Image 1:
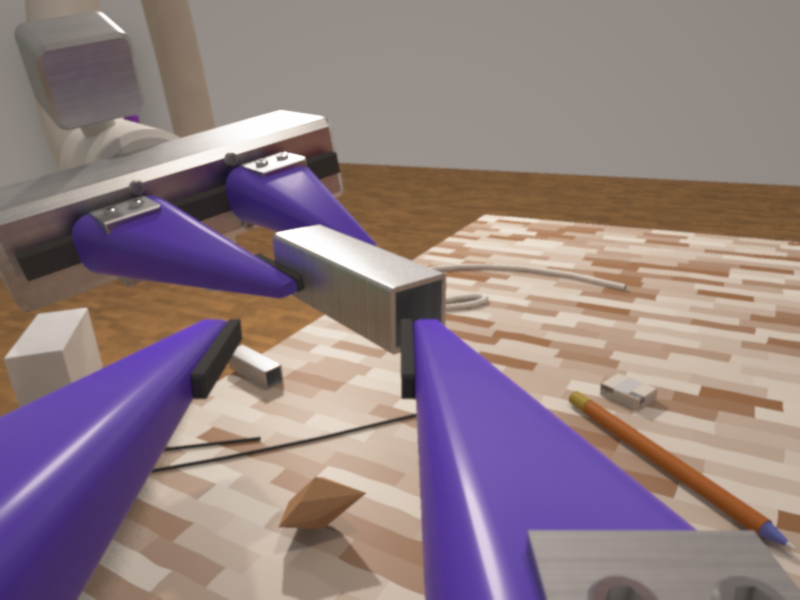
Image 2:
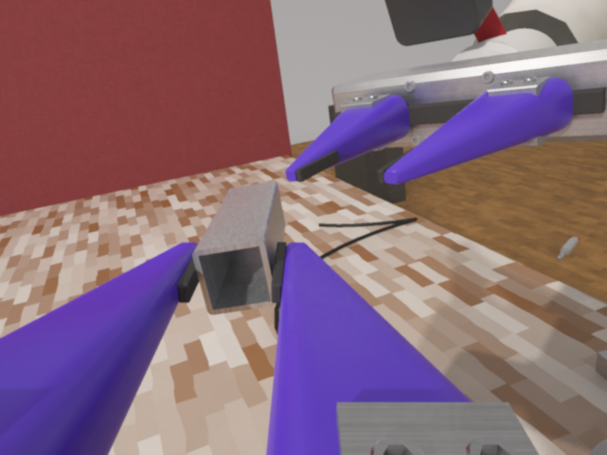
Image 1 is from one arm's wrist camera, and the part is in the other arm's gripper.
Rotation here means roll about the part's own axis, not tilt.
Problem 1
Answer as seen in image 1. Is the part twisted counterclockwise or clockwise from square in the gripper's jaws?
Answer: Clockwise
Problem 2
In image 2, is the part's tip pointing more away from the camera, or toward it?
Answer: Away
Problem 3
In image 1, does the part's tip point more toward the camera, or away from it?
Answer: Toward
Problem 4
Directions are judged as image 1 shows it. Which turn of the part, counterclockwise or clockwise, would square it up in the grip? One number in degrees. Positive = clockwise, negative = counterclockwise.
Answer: -10
